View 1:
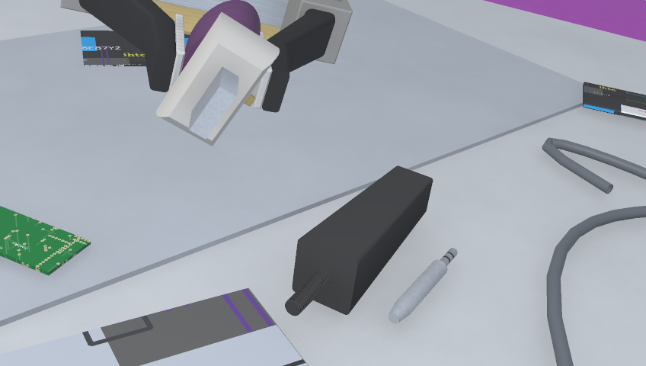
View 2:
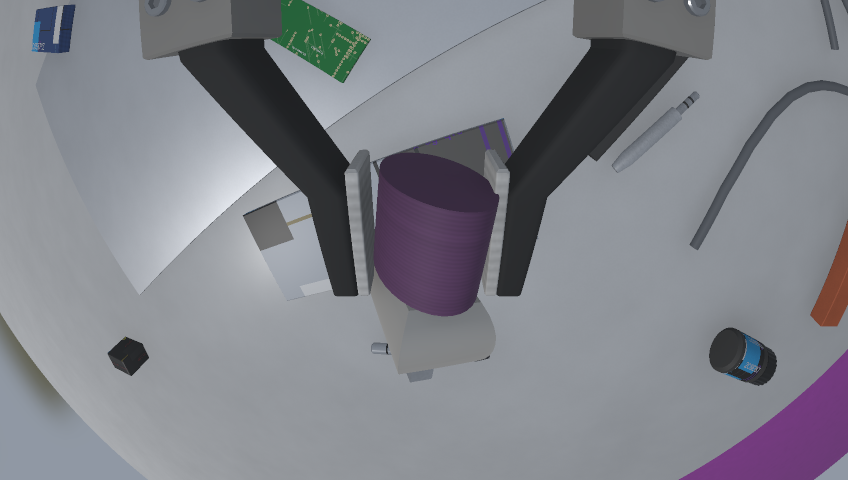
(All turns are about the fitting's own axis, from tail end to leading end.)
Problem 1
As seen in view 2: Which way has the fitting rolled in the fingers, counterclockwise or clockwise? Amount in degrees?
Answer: counterclockwise, 18.6 degrees
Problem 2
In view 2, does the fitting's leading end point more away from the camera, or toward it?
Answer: away
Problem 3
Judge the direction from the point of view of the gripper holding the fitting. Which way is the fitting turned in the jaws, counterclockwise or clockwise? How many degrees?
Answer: counterclockwise, 18.6 degrees
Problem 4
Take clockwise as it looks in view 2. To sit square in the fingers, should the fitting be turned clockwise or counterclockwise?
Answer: clockwise
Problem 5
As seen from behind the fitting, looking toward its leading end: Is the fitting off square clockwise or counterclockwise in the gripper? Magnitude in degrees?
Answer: counterclockwise, 18.6 degrees
